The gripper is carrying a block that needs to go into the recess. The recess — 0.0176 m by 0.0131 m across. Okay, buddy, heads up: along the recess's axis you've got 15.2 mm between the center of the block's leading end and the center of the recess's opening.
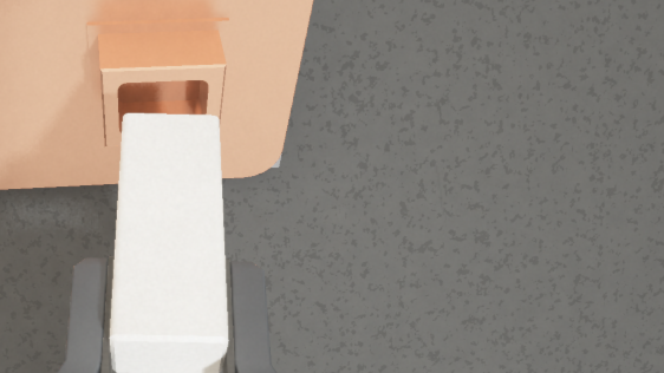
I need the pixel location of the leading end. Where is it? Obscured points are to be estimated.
(170, 136)

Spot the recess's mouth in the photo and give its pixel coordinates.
(162, 108)

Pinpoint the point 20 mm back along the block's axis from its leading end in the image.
(169, 226)

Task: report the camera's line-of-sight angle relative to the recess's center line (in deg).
40

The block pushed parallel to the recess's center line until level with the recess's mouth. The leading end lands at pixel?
(162, 82)

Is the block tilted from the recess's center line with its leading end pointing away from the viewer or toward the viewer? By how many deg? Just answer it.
4° toward

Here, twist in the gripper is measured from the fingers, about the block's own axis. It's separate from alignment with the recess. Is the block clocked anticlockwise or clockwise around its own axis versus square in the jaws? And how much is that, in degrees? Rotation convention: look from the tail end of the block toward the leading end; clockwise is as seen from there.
0°

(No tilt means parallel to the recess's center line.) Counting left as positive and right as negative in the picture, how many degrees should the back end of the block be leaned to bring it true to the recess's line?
-6°

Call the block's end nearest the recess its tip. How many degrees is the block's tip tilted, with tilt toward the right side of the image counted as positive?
6°

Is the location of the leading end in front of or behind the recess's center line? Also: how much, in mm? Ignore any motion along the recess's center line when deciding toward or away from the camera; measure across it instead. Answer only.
6.2 mm in front

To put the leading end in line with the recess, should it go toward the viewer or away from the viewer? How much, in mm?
6.2 mm away
